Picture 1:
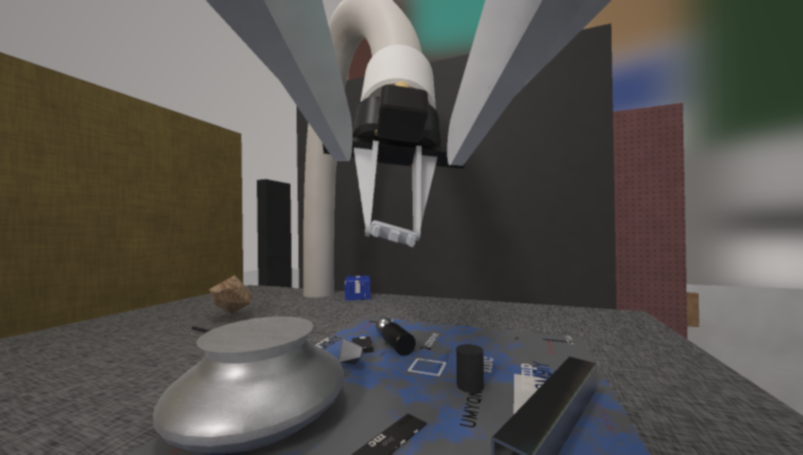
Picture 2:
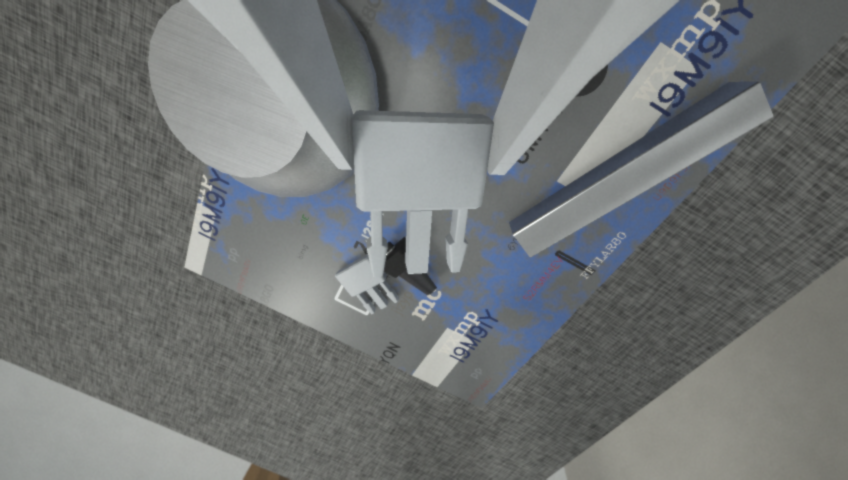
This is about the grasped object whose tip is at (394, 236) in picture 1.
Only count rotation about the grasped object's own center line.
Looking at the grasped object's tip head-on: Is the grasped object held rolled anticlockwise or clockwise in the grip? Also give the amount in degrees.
10.7 degrees clockwise
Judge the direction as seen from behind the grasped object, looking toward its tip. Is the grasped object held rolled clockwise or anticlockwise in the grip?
anticlockwise
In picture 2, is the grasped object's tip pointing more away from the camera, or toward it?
away
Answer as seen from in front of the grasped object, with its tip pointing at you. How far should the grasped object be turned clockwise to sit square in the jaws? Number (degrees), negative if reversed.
-10.7
